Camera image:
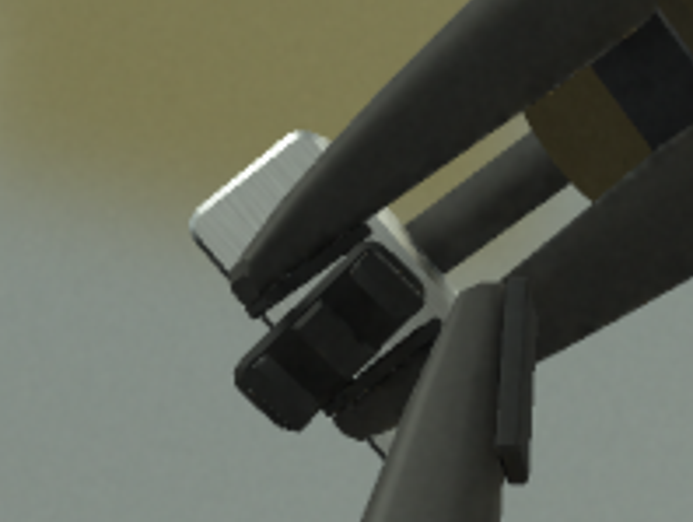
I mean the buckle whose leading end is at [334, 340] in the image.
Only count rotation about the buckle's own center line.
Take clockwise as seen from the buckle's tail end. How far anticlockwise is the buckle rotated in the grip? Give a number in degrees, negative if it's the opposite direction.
-9
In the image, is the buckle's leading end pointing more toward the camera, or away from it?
toward
